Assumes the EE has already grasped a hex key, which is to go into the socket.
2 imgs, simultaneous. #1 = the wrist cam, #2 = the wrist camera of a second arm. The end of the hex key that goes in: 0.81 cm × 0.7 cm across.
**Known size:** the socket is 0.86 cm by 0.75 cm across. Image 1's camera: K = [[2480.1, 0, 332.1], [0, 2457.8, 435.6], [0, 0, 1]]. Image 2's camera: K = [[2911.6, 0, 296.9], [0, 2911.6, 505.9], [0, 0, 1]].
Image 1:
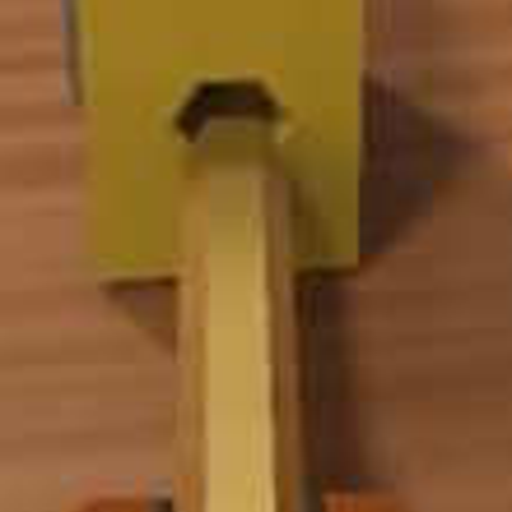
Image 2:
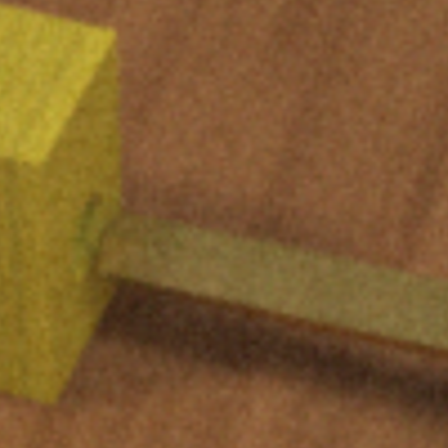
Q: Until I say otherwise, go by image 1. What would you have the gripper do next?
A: Swing the hex key's back end 3° right and 6° away from the camera, pivoting on its tip. Move the hex key 0.6 mm toward the camera. Then push it straight in.
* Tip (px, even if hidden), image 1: (233, 153)
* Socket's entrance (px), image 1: (230, 127)
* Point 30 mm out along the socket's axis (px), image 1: (265, 376)
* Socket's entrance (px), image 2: (87, 236)
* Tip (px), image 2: (110, 246)
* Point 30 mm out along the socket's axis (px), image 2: (357, 303)
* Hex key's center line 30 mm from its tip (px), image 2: (374, 304)
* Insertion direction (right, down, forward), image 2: [-0.95, -0.25, 0.19]
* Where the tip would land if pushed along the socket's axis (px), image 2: (87, 240)
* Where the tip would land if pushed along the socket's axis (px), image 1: (231, 134)

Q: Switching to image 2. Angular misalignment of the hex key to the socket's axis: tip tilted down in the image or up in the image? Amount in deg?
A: Down, 1°

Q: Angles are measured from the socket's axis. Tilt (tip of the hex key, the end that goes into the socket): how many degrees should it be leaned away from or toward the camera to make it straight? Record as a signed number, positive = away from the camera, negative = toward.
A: -7°

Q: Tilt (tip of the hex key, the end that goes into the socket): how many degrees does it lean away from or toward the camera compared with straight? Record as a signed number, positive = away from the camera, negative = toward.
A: 7°
